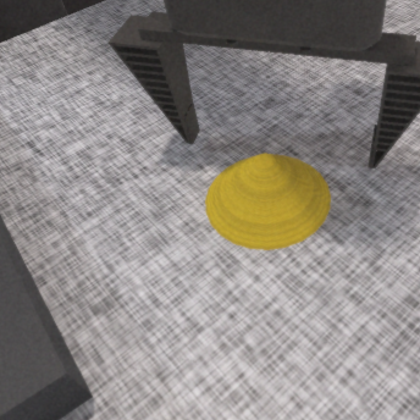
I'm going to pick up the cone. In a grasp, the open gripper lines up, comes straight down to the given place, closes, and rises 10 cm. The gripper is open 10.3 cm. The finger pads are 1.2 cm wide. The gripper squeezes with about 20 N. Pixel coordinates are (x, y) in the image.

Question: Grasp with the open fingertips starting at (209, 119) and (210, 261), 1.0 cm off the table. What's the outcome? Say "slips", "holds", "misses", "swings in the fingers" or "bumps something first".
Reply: misses
